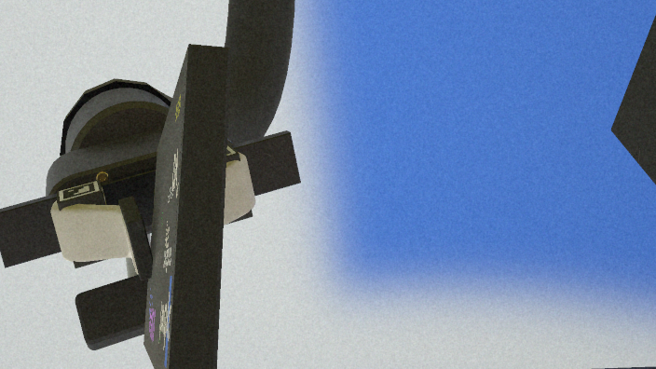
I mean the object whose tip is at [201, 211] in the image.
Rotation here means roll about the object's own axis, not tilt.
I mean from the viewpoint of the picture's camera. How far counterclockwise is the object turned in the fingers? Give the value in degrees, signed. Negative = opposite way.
-19

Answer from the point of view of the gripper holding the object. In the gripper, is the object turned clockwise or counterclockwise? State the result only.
Counterclockwise

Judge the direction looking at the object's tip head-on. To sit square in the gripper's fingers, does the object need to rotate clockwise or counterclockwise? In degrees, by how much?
Counterclockwise, 19°
